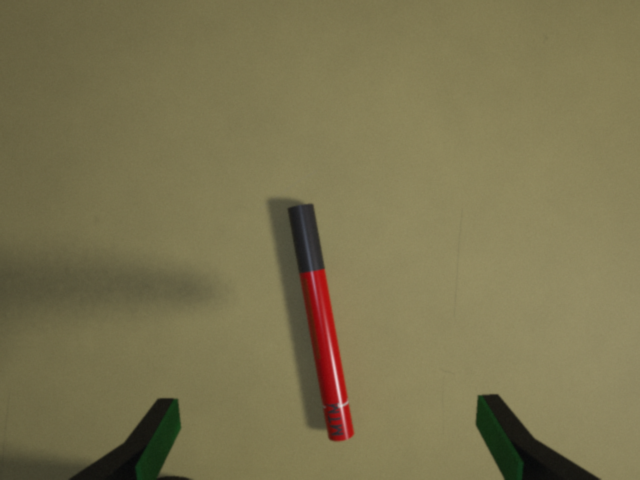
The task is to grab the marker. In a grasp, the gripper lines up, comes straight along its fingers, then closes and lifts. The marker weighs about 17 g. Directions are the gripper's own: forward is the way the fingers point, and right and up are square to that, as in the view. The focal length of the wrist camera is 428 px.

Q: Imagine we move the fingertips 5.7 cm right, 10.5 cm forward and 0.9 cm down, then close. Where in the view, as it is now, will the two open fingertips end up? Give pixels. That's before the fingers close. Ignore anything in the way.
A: (330, 317) and (509, 314)

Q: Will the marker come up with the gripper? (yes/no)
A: no

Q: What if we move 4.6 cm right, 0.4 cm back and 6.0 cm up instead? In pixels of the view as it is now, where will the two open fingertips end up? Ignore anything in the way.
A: (300, 257) and (637, 252)

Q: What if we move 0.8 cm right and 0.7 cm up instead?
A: (199, 394) and (499, 391)

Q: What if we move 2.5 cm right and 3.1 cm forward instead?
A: (259, 367) and (508, 364)

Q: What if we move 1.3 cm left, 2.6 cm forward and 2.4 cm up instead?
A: (162, 323) and (426, 320)
